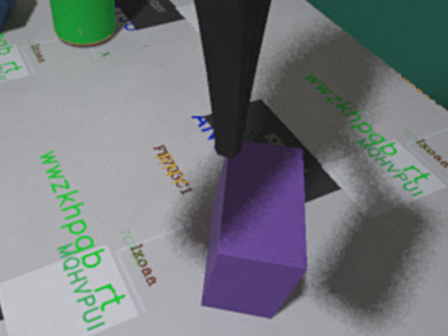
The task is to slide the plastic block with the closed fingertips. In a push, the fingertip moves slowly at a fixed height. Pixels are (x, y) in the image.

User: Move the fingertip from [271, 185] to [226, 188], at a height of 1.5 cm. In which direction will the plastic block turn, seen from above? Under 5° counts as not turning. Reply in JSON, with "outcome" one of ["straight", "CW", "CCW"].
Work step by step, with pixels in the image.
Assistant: In the image, it goes mostly left.
The center of mass is at [250, 229]. Projected to the push's height, it's at [245, 242].
The push's line passes above the center of mass.
Pushing left, above the center of mass, turns it counterclockwise.
Answer: {"outcome": "CCW"}
